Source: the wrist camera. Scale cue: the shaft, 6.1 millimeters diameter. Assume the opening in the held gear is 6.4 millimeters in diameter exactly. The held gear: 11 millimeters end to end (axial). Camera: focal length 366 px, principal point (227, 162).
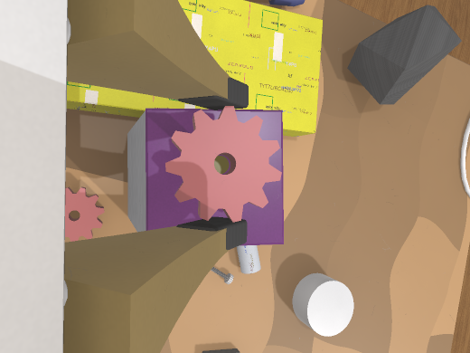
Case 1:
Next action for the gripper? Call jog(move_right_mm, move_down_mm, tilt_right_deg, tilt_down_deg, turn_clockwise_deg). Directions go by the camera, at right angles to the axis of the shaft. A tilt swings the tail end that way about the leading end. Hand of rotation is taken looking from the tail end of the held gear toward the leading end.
jog(0.0, -0.1, 0, 1, 0)

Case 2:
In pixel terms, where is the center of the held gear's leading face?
(220, 164)

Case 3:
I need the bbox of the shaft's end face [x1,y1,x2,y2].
[210, 155, 229, 174]

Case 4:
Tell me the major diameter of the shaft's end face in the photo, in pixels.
19

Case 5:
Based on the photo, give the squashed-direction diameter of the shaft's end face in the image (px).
18

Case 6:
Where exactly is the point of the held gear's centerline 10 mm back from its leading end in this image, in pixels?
(224, 163)

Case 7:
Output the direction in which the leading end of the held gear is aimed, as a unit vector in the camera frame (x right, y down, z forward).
[-0.13, 0.04, 0.99]

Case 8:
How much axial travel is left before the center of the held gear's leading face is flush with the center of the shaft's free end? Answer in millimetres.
Unclear from nearly end-on: about 0 to 10 mm. A side view would help.

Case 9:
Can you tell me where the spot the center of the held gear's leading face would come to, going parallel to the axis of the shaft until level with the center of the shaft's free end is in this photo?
(219, 165)

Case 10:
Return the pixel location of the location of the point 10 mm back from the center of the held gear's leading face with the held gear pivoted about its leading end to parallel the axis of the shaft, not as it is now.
(224, 164)
